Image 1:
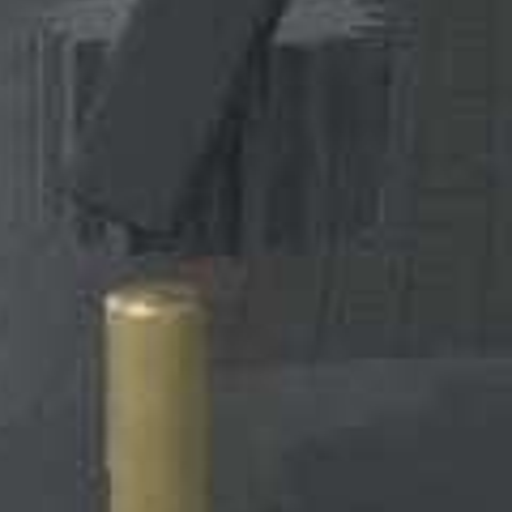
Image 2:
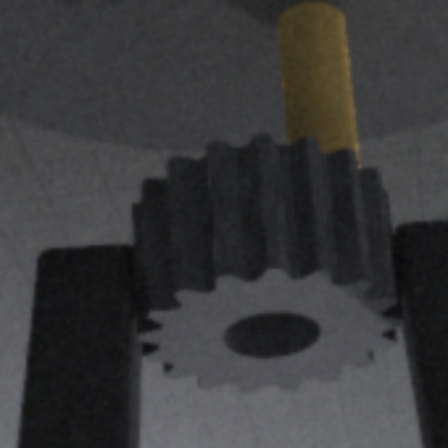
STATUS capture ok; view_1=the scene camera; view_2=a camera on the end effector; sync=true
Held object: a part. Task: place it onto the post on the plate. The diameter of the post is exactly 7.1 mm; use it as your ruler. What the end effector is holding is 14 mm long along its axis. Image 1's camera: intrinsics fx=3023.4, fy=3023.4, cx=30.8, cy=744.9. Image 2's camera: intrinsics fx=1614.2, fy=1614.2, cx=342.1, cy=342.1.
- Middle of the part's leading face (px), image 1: (209, 213)
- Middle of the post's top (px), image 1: (157, 294)
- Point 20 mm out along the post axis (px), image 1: (155, 7)
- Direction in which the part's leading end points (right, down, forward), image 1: [0.01, 0.90, 0.43]
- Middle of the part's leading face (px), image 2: (260, 206)
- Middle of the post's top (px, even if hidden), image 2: (326, 180)
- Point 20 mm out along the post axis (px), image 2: (343, 359)
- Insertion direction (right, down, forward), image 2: [-0.09, -0.89, 0.44]
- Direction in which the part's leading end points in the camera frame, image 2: [-0.10, -0.88, 0.46]
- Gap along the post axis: 4.1 mm
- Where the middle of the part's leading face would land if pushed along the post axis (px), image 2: (258, 171)
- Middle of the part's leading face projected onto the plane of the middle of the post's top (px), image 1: (209, 269)
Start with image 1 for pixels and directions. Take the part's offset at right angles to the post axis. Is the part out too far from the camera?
Yes
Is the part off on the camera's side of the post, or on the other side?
the other side
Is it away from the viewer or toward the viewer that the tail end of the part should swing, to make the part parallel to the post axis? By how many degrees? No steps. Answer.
1 degree away
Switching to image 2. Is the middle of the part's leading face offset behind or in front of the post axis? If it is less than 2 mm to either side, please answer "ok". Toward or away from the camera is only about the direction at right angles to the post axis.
In front
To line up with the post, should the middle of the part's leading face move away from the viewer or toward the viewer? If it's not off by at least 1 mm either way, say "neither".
Away
